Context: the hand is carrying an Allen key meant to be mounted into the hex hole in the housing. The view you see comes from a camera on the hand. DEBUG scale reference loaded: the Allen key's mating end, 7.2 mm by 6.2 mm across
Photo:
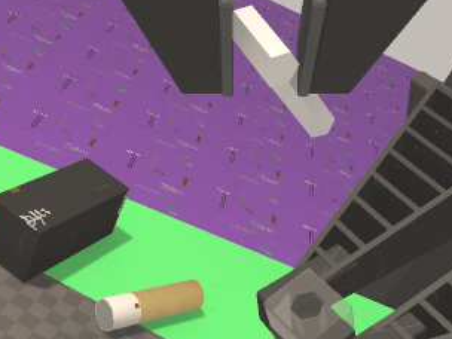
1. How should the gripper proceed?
Swing the Allen key's back end 18° right and 10° away from the camera, pivoting on its tip. Twist it 13° counterclockwise, as seen from its back end. Shift the Allen key 0.0093 m left and 0.0266 m towards the camera. Then push it straight in.
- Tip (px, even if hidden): [320, 124]
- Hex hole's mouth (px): [307, 304]
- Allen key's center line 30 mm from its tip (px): [256, 41]
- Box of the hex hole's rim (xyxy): [291, 291, 323, 318]
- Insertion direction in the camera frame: [0.19, 0.59, 0.79]
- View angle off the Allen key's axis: 39°
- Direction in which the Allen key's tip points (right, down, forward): [0.47, 0.36, 0.80]
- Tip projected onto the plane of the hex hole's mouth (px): [331, 206]
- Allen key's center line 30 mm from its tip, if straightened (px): [303, 4]
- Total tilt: 21°
